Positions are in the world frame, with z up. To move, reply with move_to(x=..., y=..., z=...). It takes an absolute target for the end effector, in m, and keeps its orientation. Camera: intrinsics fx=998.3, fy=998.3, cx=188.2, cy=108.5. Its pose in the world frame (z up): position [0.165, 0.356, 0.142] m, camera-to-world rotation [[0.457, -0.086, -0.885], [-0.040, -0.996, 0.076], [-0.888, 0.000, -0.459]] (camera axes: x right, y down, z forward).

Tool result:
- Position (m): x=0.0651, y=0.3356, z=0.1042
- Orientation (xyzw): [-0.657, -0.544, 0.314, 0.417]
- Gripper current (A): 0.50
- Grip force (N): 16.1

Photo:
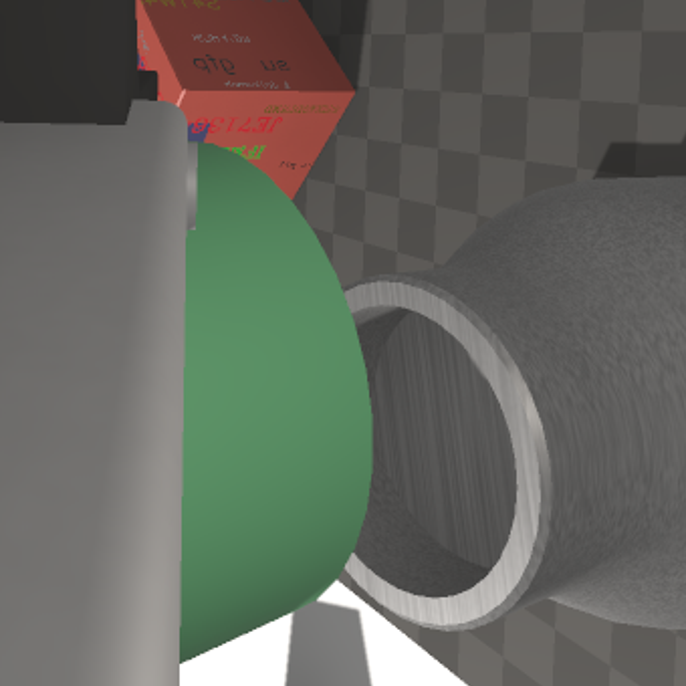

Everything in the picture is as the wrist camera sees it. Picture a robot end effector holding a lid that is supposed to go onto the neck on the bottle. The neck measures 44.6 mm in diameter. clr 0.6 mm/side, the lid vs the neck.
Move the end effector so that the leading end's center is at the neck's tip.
move_to(x=0.0569, y=0.3207, z=0.0721)
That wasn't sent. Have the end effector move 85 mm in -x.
move_to(x=-0.0199, y=0.3356, z=0.1042)
